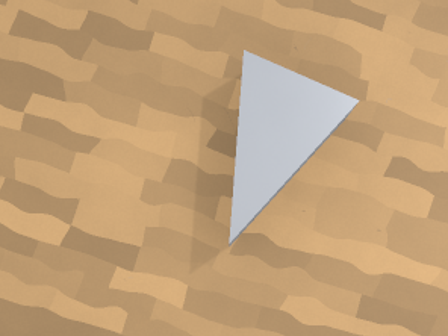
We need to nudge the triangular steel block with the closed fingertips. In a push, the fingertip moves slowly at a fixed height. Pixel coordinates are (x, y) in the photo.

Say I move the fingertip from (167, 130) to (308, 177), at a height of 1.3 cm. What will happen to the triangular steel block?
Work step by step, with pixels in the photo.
In the photo, it goes mostly right.
The center of mass is at (275, 139).
The push's line passes below the center of mass.
Pushing right, below the center of mass, turns it counterclockwise.
Answer: It slides, and turns counterclockwise by about 45° (seen from above).
